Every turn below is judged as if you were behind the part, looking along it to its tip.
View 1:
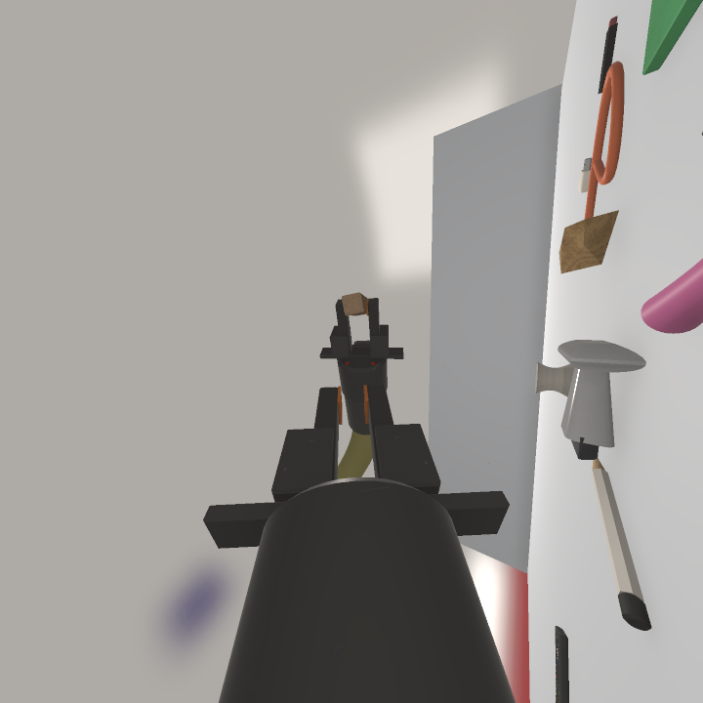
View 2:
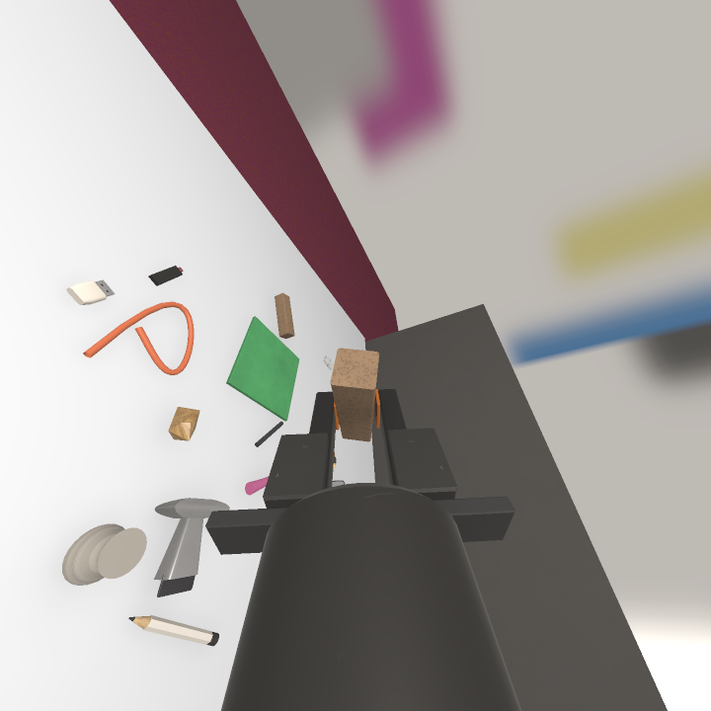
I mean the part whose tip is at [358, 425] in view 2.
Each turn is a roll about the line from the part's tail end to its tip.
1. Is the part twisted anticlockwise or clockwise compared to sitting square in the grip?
Clockwise

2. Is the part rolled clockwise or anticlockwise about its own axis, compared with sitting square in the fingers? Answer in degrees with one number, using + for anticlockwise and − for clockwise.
-10
